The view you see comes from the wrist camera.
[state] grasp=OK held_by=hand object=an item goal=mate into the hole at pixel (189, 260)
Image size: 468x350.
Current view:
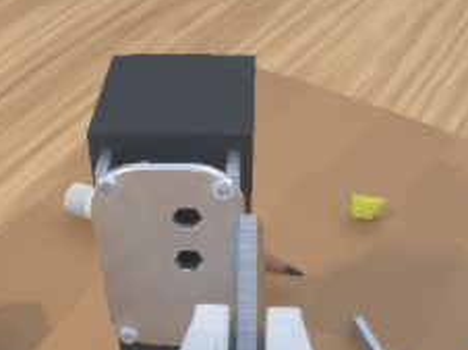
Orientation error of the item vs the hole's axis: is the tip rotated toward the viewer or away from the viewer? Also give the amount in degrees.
1 degree away
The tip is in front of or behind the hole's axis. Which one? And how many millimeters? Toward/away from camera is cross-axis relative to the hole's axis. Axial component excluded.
32 mm in front
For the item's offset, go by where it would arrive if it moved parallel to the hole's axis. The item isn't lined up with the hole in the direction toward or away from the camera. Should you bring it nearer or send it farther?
Farther
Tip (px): (247, 224)
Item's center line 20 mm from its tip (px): (247, 286)
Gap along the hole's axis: 20 mm
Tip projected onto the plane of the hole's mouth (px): (249, 171)
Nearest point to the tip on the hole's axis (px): (183, 314)
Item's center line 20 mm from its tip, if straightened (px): (245, 287)
